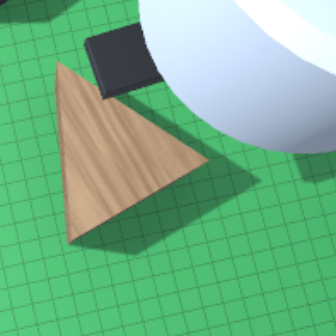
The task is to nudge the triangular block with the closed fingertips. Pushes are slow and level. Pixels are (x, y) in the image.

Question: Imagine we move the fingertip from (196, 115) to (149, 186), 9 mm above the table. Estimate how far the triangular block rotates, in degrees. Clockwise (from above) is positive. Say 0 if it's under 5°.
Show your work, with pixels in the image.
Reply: In the image, it goes mostly down.
The center of mass is at (107, 160).
The push's line passes right of the center of mass.
Pushing down, right of the center of mass, turns it clockwise.
Answer: 43
